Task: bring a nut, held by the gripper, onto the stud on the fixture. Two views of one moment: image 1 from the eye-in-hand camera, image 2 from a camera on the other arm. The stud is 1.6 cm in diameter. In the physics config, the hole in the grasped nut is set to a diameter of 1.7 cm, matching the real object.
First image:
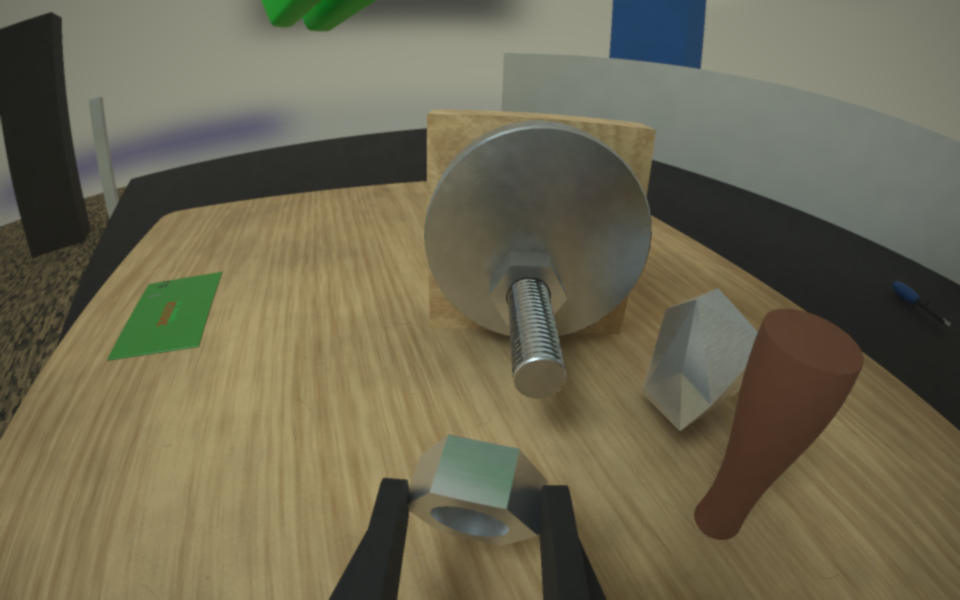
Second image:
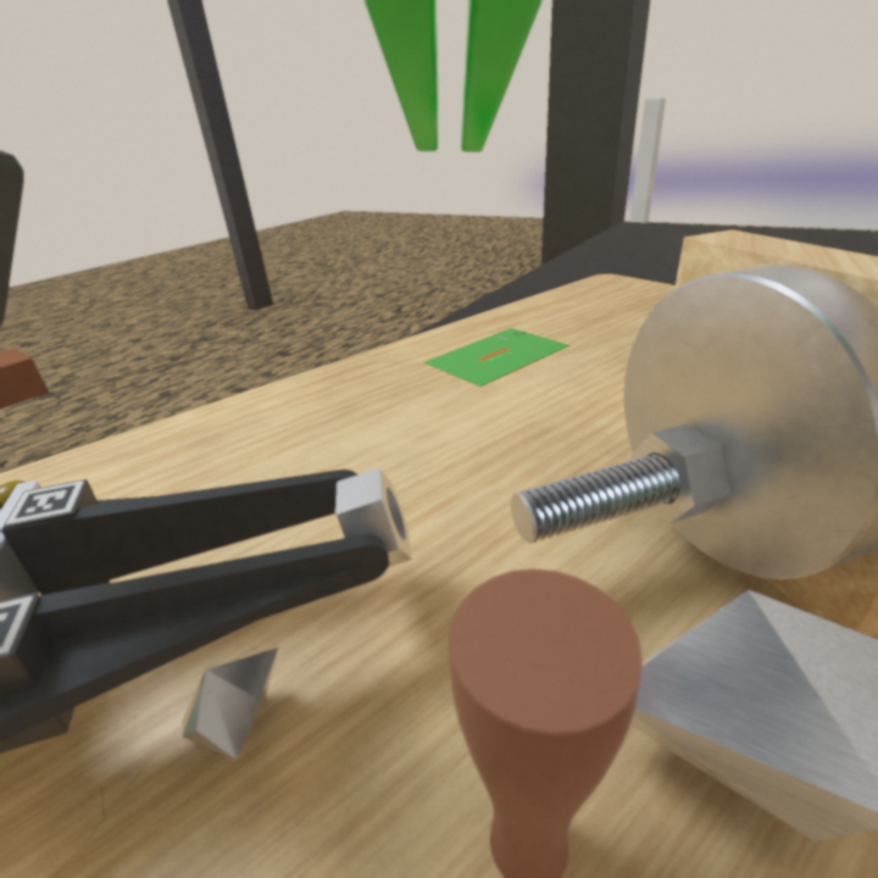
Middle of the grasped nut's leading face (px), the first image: (483, 467)
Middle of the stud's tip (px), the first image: (539, 379)
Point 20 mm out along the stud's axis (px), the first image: (546, 429)
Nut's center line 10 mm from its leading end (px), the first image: (473, 507)
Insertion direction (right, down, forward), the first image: [0.02, -0.49, 0.87]
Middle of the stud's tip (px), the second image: (521, 518)
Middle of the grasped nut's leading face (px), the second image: (396, 513)
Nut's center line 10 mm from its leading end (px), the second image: (365, 524)
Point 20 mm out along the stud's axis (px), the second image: (457, 536)
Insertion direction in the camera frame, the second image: [0.94, -0.22, 0.25]
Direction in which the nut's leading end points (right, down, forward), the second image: [0.95, -0.32, -0.05]
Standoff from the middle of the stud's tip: 33.9 mm
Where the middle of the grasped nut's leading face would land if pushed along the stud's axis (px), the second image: (499, 486)
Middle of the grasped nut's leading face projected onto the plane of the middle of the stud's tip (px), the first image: (485, 375)

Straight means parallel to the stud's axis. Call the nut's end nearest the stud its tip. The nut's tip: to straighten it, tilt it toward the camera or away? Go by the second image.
Away, by 18°.

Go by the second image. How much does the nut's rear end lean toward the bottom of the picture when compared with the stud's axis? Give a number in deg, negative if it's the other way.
3

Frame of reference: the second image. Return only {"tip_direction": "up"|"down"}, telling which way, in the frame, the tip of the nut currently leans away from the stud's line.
{"tip_direction": "up"}

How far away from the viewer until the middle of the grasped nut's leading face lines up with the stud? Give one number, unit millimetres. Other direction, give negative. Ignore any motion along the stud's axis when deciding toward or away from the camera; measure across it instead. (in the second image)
-10.9

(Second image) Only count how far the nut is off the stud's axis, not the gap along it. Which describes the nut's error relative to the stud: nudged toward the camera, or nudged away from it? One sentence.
It's nudged away from the camera.

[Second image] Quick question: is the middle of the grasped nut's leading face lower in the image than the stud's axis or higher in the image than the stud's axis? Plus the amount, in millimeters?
11.1 mm higher

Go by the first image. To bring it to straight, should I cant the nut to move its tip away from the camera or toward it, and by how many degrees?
Tip away from the camera, 13°

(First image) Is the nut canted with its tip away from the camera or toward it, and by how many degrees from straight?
Tip toward the camera, 13°

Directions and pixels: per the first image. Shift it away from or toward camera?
Away

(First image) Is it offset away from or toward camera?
Toward
